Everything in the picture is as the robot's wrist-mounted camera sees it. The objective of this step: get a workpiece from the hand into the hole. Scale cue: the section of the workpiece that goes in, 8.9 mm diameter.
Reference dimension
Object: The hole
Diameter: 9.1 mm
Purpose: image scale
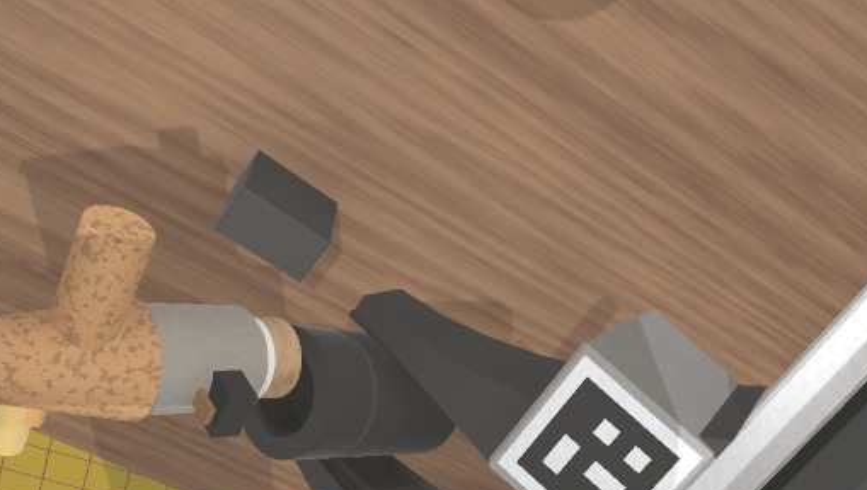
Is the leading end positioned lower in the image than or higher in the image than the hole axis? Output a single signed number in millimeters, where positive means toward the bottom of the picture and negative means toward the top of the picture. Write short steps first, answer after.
Leading end at (278, 357), hole at (282, 392)
Gap along the axis ≈ 0.7 mm
Pushed straight in, it lands at (283, 358)
Its miss has a component of 34.1 px toward the top of the picture
Scale that way ≈ 8.95 px/mm
Offset = 34.1 / 8.95 = 3.8 mm
So: -3.8
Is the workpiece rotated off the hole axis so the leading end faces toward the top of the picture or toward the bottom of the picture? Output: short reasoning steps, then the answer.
Leading end at (278, 357)
20 mm back along its center line: (100, 359)
If it were straight, that would be at (114, 347)
The difference has a component of 12.9 px toward the bottom of the picture
At about 10.58 px/mm, that's 12.9 / 10.58 = 1.2 mm
Its back end leans asin(1.2 / 20) = 3° that way, so its leading end points toward the top of the picture
So: Up
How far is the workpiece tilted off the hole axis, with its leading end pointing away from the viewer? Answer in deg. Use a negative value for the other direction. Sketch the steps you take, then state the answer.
If it were straight, the workpiece would be seen about 48° from end-on
It's seen about 56° from end-on
Its back end leans 56 - 48 = 8° away from the viewer, so its leading end points toward the viewer
So: -8
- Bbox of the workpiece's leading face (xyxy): [257, 319, 301, 395]
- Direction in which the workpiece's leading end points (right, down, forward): [0.66, -0.05, 0.75]
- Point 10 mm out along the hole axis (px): (207, 390)
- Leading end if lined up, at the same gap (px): (277, 391)
